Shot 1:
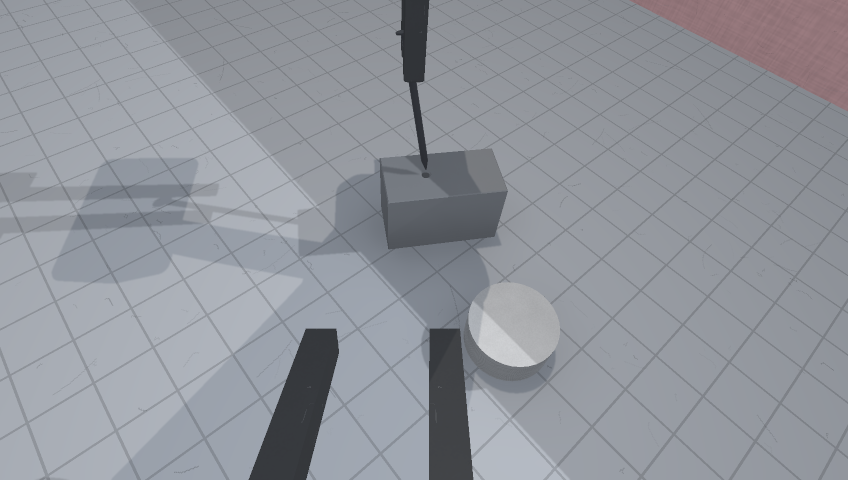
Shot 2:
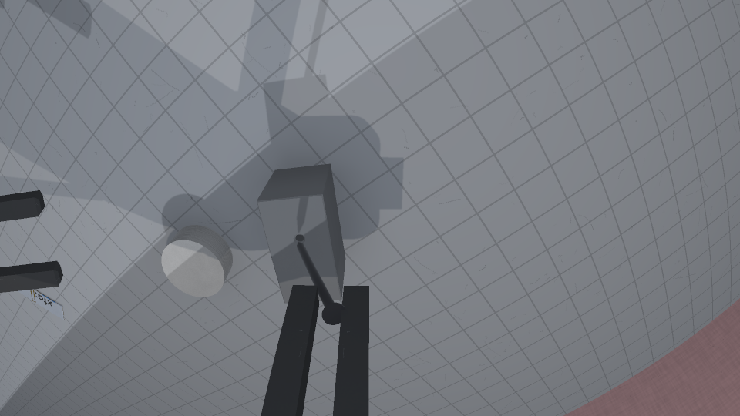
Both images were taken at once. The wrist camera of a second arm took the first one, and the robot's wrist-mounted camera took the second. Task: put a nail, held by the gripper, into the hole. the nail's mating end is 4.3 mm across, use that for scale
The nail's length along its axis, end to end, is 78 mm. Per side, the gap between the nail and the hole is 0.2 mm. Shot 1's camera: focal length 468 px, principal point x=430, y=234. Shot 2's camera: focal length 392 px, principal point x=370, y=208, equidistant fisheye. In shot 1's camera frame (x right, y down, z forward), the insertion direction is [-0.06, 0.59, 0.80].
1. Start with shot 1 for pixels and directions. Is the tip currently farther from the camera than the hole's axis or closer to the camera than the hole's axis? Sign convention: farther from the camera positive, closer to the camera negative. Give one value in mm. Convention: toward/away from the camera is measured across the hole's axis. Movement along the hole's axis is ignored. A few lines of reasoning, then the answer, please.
Shot 1: tip at x=426, y=169, hole at x=425, y=173
Shot 2: tip at x=298, y=242, hole at x=299, y=239
Let g be the gap along the axis, d the offset away from shot 1's camera, and s the offset to the right in shot 1
s ≈ 0.0 mm
In shot 1 it looks 2.4 mm out along the axis: 0.69 g + 0.72 d = 2.4
In shot 2 it looks 0.0 mm across the axis (right is positive): 0.98 d + 0.2 s = 0.0
Solving: g = 3.5 mm, d = 0.0 mm
Answer: 0.0
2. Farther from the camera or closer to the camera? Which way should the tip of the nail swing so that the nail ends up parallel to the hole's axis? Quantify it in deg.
18° farther
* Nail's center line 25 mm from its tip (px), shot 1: x=419, y=130
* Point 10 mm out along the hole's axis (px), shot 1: x=426, y=162
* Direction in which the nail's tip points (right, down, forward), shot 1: [0.13, 0.82, 0.56]
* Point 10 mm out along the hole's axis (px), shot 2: x=296, y=248
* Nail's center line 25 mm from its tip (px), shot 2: x=307, y=260
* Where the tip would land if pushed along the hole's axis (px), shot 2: x=299, y=239
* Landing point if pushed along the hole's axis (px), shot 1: x=425, y=173
